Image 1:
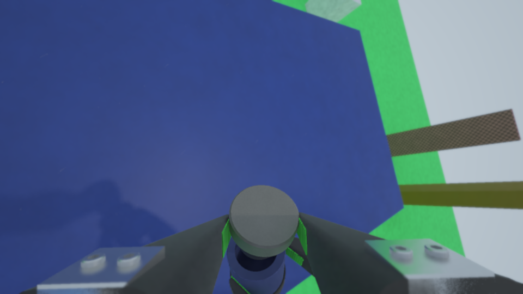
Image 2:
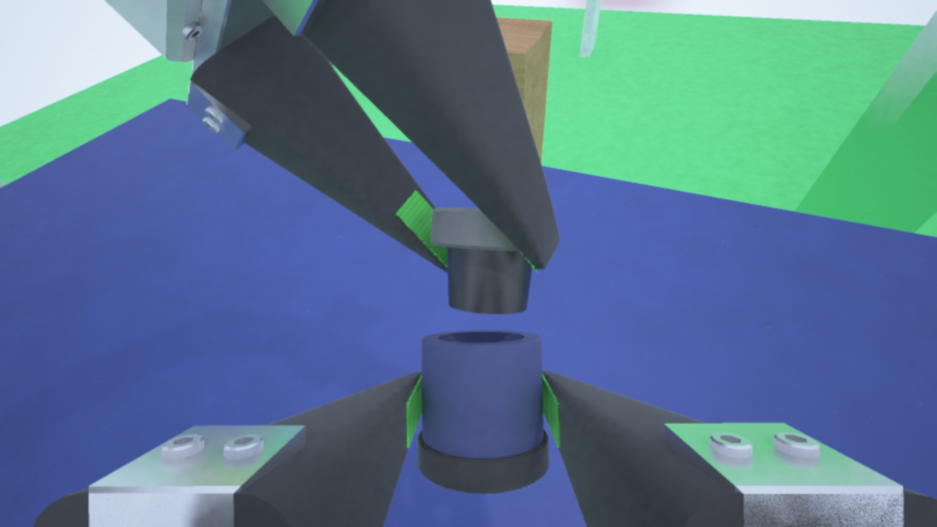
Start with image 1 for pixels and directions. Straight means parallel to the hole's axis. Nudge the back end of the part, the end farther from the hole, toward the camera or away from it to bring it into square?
Away from it

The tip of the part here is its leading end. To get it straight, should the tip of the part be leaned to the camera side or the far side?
Lean it 3° to the camera side.

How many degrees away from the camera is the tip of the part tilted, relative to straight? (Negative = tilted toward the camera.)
3°

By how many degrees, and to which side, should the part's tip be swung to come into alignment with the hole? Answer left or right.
9 degrees, right

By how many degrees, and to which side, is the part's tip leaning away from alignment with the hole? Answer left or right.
9 degrees, left

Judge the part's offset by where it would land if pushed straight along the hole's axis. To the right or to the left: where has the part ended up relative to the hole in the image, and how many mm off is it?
To the right, 1.8 mm

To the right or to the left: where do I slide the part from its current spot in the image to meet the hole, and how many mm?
To the left, 1.8 mm

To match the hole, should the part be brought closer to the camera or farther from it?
Closer
